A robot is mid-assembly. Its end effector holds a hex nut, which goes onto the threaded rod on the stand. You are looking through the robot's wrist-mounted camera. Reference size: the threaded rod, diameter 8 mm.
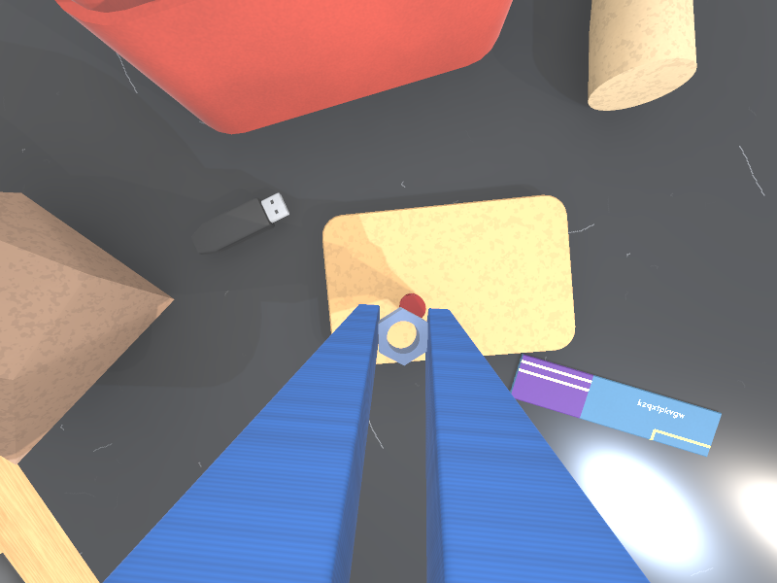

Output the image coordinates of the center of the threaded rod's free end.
(412, 308)
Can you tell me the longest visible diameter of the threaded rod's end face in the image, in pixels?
26 px
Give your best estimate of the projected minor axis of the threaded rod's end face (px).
26 px
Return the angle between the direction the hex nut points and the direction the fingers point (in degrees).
36.8°
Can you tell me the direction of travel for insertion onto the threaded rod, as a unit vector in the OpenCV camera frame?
[0.04, -0.03, 1.00]
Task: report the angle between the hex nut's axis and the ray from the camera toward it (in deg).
10.8°
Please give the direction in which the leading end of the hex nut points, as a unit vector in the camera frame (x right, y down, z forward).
[-0.05, -0.04, 1.00]
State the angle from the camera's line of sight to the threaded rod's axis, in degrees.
5.0°
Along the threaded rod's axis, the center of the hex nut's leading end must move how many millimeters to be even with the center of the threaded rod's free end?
Can't tell exactly from nearly end-on: roughly 0 to 11 mm. A look from the side would help.
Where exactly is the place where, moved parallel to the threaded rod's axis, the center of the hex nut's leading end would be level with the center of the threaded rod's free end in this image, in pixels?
(401, 331)
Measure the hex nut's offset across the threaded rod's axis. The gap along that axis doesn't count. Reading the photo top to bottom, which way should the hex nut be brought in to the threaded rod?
Toward the top
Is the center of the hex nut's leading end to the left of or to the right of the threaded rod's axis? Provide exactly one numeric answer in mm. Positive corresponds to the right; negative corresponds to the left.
-3.3
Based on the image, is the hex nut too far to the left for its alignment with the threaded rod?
Yes
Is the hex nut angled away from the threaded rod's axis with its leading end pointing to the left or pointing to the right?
left
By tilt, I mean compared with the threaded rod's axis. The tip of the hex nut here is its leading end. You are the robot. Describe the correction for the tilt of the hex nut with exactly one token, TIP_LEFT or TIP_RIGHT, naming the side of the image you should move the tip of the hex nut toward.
TIP_RIGHT
